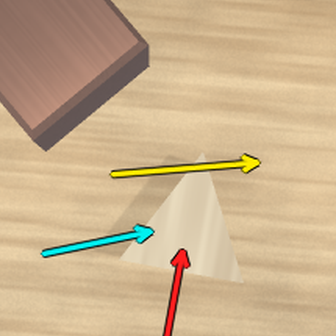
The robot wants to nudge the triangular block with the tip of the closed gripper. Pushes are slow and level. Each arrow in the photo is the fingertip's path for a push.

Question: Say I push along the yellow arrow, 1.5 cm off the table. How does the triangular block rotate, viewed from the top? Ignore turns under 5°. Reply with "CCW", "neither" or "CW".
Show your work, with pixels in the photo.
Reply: The push goes from [113, 174] to [256, 162].
In the photo, it goes mostly right.
The center of mass is at [186, 232].
The push's line passes above the center of mass.
Pushing right, above the center of mass, turns it clockwise.
Answer: CW
